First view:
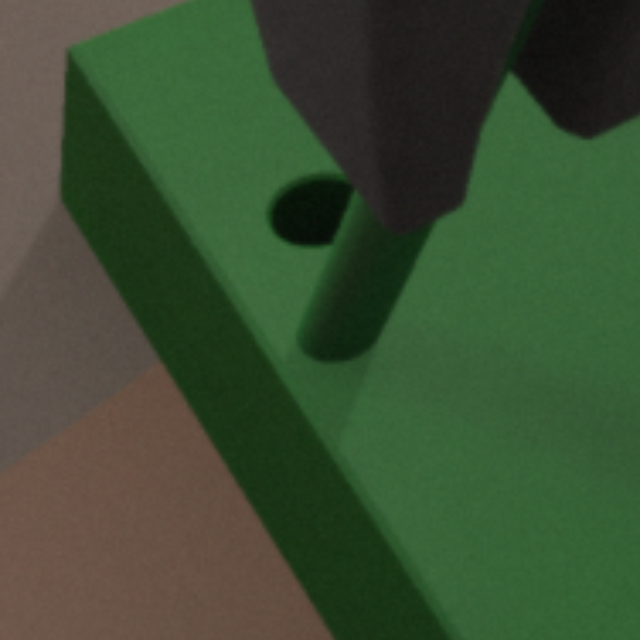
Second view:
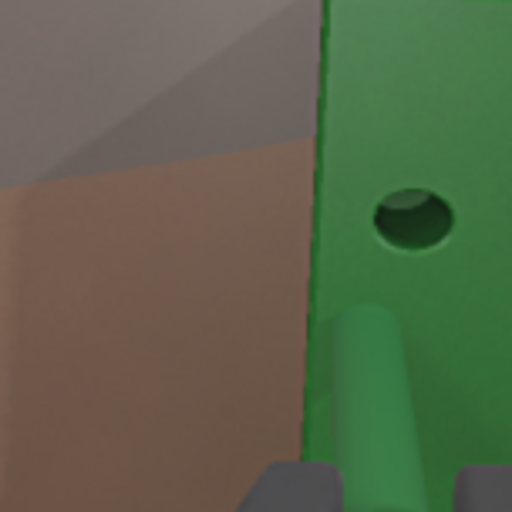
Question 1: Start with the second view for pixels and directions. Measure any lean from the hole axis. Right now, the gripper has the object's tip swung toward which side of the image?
Right
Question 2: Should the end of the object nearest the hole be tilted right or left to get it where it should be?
left
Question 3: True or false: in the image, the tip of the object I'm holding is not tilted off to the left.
True
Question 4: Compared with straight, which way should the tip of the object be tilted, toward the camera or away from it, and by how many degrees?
Away from the camera, 8°
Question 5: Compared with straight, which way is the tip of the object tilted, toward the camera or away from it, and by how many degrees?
Toward the camera, 8°
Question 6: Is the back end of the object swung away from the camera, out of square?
Yes
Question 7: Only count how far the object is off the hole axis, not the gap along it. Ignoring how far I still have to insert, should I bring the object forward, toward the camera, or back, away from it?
I should bring it forward.
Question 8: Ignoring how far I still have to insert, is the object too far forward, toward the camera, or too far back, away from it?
It's too far back.
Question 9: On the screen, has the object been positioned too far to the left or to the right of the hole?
It has been positioned too far to the left.
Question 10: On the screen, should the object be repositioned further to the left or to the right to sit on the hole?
It should be repositioned further to the right.
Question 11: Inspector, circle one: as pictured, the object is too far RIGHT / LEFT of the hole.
Left
